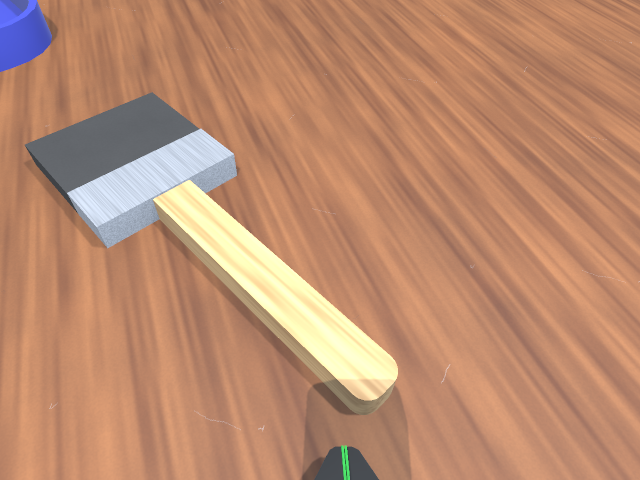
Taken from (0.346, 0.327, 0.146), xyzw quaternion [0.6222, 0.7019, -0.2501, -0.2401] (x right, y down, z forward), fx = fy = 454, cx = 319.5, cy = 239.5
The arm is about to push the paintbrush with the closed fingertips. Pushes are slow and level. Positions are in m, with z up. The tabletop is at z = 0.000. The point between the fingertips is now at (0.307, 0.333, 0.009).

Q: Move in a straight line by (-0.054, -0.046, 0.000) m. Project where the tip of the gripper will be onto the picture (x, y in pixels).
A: (230, 280)

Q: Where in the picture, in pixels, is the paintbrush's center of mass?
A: (171, 196)

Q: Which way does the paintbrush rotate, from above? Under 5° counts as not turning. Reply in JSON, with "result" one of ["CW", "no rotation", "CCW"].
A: {"result": "no rotation"}

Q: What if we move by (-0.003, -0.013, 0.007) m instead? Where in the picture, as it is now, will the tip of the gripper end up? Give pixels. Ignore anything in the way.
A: (301, 427)

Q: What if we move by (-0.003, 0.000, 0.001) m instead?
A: (344, 438)

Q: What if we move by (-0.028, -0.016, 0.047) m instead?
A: (302, 266)

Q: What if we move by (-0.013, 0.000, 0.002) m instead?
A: (347, 403)

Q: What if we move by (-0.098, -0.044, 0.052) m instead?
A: (247, 87)
